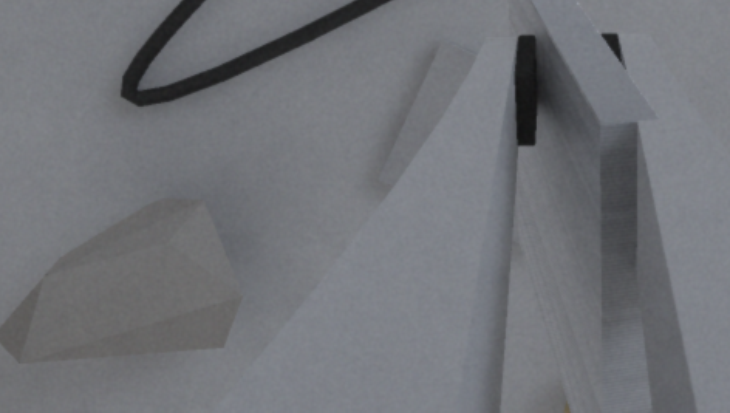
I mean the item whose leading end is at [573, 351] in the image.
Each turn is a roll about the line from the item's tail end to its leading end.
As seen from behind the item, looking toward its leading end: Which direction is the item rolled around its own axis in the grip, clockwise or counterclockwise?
counterclockwise
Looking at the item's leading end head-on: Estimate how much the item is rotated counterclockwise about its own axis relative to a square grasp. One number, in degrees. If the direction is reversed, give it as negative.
-11
